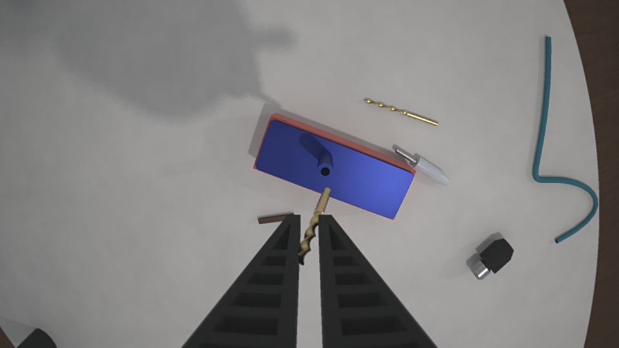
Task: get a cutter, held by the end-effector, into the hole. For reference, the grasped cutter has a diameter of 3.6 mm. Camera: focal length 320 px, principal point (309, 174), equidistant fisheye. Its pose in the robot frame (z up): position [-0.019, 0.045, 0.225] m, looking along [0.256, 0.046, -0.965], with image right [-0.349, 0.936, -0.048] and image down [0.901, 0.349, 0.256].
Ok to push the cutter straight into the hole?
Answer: No. Swing the cutter's rear end 7 degrees right, pivoting on its leading end. Shift the cutter 0.8 mm left. Then slide it straight in.
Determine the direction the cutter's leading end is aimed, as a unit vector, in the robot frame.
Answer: [-0.07, 0.11, -0.99]
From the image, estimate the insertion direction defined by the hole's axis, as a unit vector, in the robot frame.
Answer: [0.00, 0.00, -1.00]
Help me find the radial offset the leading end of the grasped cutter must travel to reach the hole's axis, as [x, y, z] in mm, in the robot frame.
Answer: [0.2, -0.8, 0.0]
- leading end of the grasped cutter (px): (327, 191)
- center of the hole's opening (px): (325, 171)
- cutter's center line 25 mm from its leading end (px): (318, 214)
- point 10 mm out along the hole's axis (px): (325, 176)
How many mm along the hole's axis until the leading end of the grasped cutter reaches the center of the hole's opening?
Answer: Can't tell exactly from nearly end-on: about 29 to 46 mm. A side view would help.
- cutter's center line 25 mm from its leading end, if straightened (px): (327, 213)
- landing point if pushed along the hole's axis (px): (326, 171)
